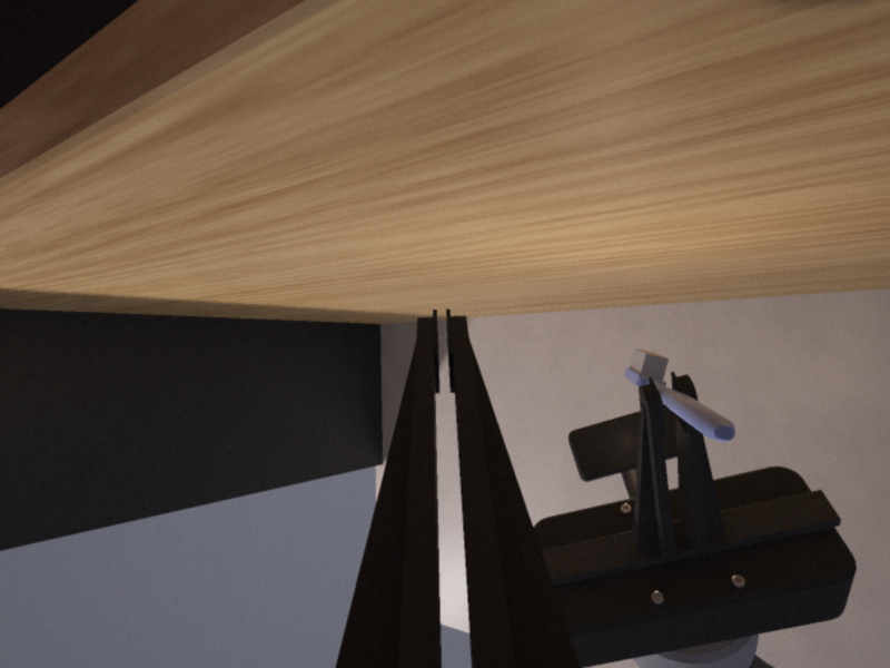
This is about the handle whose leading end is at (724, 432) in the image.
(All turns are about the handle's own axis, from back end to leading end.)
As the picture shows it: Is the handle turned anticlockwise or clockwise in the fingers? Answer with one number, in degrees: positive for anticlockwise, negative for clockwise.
-29
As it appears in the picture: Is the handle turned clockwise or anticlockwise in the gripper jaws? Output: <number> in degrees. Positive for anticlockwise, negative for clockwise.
-29
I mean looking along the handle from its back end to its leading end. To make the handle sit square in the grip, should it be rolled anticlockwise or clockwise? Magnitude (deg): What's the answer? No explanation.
clockwise, 29 degrees
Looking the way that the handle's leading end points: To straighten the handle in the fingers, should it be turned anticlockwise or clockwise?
clockwise
